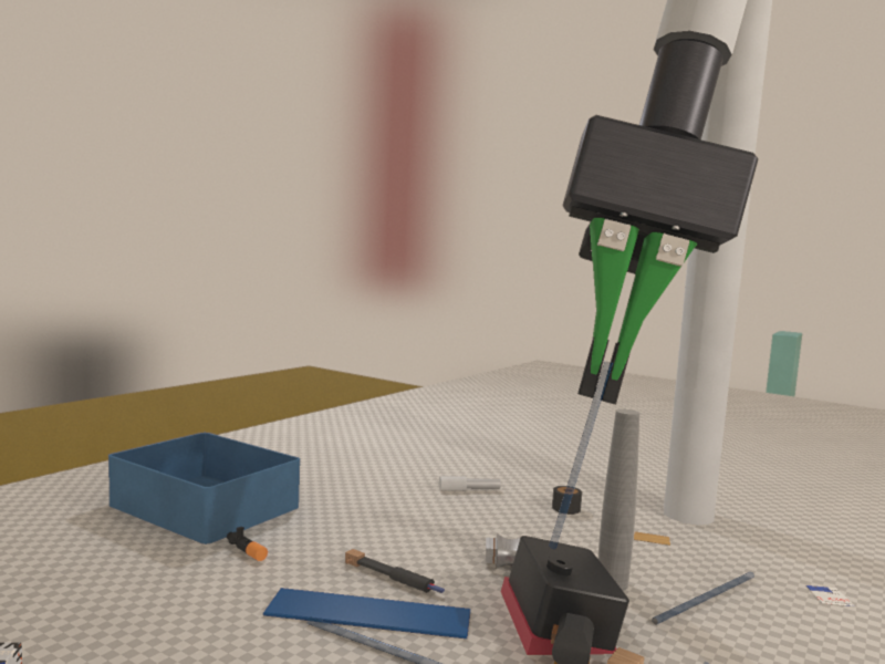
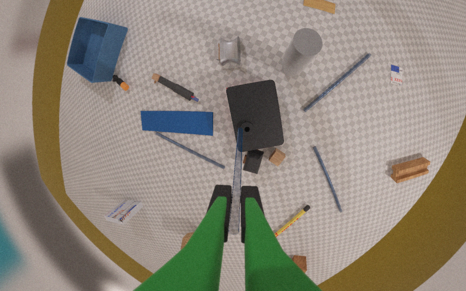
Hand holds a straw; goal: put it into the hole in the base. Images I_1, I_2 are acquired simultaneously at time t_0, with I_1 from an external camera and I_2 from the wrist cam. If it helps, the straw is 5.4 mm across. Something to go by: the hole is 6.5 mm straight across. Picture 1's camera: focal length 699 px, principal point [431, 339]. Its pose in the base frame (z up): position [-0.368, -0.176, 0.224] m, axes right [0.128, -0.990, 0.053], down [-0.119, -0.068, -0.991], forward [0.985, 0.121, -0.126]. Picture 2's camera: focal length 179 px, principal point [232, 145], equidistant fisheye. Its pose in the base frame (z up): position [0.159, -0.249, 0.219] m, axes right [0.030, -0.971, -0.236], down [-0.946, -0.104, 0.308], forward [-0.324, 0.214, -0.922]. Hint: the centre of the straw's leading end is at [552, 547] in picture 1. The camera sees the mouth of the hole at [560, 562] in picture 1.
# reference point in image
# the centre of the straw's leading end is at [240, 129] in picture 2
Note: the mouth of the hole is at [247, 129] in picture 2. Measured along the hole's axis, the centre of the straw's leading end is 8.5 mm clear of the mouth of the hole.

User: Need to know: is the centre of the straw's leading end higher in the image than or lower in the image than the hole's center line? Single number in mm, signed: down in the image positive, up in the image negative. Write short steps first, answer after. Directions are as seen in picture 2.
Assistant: Tip at [240, 129], hole at [247, 129]
Gap along the axis ≈ 8.5 mm
Pushed straight in, it lands at [240, 128]
Its miss has a component of 1.0 px up in the image
Scale that way ≈ 0.82 px/mm
Offset = 1.0 / 0.82 = 1.2 mm
So: -1.2
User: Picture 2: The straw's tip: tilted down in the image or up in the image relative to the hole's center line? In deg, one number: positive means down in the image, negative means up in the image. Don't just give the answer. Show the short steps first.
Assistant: Tip at [240, 129]
50 mm back along its center line: [239, 149]
If it were straight, that would be at [240, 140]
The difference has a component of 8.7 px down in the image
At about 1.08 px/mm, that's 8.7 / 1.08 = 8.1 mm
Its back end leans asin(8.1 / 50) = 9° that way, so its tip points up in the image
So: -9
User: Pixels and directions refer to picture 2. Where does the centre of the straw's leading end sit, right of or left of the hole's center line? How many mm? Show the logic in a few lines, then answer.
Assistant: Tip at [240, 129], hole at [247, 129]
Gap along the axis ≈ 8.5 mm
Pushed straight in, it lands at [240, 128]
Its miss has a component of 6.9 px left
Scale that way ≈ 0.83 px/mm
Offset = 6.9 / 0.83 = 8.3 mm
So: 8.3 mm left
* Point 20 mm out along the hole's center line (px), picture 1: [568, 535]
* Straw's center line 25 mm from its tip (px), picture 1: [561, 515]
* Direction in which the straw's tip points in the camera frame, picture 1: [-0.22, 0.94, 0.26]
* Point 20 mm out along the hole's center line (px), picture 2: [247, 132]
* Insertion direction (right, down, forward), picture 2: [0.04, -0.28, 0.96]
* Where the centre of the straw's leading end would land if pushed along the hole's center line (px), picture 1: [549, 558]
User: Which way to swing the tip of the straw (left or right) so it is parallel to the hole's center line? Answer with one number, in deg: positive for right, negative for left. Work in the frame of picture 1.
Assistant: 1
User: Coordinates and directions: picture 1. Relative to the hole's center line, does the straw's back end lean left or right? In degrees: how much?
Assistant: 1° right
